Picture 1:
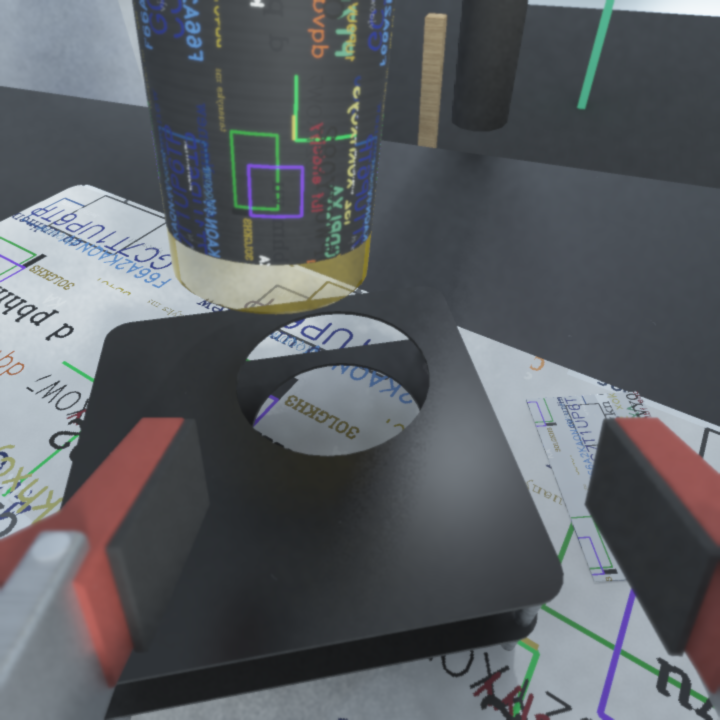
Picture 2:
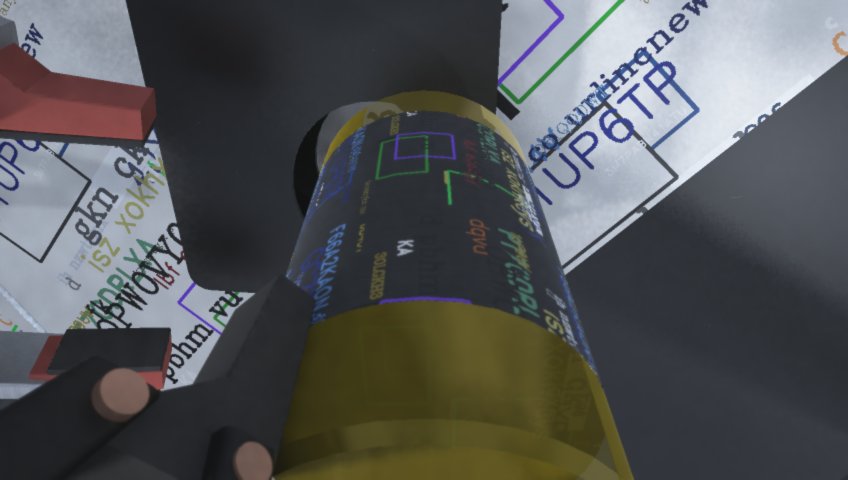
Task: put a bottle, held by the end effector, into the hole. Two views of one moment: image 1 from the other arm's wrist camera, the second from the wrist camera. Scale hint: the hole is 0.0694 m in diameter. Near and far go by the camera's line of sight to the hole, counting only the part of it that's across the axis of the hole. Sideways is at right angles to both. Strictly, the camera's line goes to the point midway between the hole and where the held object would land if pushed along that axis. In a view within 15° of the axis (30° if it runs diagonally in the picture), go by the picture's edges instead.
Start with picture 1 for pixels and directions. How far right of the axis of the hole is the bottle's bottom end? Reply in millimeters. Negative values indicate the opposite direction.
-15.6
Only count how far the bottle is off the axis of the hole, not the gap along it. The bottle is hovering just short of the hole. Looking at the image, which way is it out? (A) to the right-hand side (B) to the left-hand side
B
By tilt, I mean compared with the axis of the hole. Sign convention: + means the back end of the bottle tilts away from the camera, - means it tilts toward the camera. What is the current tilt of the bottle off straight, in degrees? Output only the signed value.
+7.3
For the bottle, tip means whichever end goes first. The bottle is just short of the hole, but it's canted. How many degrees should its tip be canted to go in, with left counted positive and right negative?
-7.6°
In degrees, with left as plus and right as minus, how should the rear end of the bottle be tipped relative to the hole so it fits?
+7.6°
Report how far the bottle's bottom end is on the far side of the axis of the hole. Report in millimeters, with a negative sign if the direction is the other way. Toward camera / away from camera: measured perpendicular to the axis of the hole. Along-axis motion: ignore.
+22.5
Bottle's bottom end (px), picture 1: [272, 265]
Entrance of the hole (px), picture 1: [333, 374]
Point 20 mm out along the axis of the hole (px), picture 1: [329, 333]
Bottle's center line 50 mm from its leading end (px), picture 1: [269, 106]
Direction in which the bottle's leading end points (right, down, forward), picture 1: [-0.09, 0.79, 0.61]
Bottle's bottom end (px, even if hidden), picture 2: [424, 187]
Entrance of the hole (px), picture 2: [378, 191]
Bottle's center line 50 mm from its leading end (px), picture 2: [425, 289]
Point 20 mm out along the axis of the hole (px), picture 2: [367, 212]
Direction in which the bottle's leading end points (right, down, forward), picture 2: [0.00, -0.57, 0.82]
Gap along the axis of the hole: 33.7 mm
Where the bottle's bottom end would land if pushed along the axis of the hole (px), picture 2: [436, 154]
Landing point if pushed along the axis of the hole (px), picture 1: [285, 337]
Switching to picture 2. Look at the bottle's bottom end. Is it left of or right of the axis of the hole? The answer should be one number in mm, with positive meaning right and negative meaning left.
+14.2
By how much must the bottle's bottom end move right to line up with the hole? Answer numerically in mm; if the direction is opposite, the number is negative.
-14.2
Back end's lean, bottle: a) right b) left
a
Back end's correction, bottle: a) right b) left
b
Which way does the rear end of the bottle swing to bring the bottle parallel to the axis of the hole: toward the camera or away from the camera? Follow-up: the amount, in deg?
Toward, 4.1 degrees
